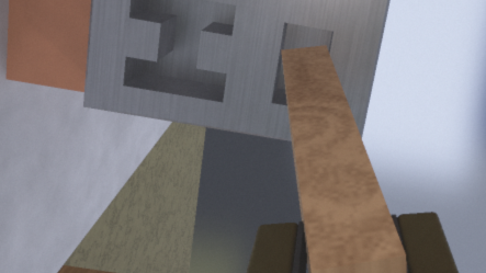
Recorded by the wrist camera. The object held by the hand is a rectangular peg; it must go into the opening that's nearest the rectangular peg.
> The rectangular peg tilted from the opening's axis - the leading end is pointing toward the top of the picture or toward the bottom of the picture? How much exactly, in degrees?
8° up
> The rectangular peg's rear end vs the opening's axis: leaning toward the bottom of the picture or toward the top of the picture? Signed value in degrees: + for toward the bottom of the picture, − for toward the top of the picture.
+8
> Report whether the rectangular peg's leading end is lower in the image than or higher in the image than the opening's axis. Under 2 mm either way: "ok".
ok
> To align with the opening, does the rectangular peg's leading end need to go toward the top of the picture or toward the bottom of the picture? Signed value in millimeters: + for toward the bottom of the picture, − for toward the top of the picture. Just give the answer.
-0.6
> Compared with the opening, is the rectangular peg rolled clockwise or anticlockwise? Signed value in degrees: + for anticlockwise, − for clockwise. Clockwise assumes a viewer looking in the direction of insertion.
+15
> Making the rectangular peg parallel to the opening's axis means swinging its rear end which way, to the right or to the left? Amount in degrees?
8° left
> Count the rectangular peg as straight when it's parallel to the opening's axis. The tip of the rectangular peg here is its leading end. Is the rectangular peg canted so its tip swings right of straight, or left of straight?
Left
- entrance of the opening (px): [302, 67]
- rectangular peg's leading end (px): [307, 86]
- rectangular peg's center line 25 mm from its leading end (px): [313, 111]
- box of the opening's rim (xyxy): [271, 22, 333, 111]
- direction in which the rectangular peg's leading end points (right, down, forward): [-0.16, -0.36, 0.92]
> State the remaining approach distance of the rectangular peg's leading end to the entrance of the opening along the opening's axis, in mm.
Hard to tell from nearly end-on: probably 23 to 51 mm. A side view would help.
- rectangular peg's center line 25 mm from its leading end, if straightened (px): [304, 104]
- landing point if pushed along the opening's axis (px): [310, 68]
